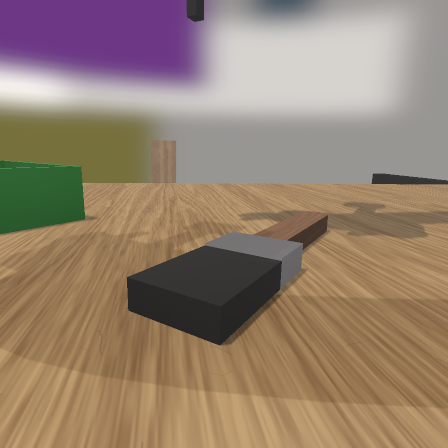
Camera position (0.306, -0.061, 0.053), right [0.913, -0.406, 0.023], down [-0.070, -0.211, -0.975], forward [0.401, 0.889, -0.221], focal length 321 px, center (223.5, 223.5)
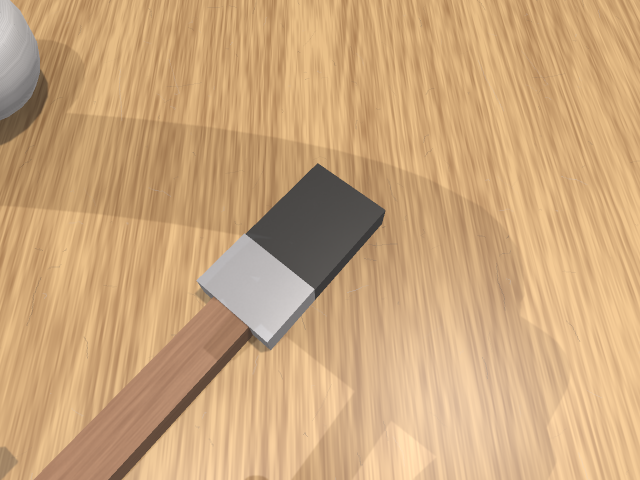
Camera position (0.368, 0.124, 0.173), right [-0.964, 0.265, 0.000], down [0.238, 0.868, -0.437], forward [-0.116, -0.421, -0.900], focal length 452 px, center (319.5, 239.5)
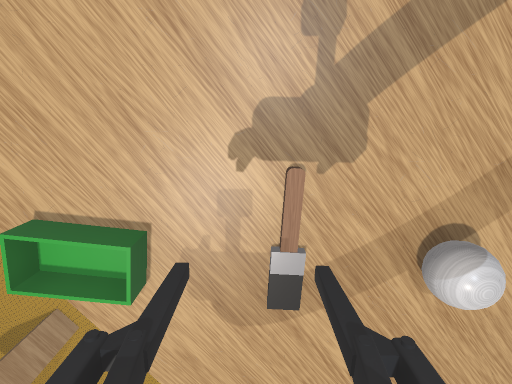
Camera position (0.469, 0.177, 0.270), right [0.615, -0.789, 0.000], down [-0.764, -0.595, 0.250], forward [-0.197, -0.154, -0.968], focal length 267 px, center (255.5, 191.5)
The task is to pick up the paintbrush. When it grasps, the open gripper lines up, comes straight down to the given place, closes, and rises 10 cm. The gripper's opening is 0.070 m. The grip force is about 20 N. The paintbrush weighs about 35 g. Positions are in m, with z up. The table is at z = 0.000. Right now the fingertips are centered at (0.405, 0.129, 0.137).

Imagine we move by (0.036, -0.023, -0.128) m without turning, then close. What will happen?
It's held firmly, and lifts cleanly.

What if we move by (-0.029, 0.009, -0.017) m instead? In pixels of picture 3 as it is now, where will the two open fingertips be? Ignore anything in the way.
(158, 279) and (268, 282)

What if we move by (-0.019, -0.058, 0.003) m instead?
(250, 349) and (368, 351)
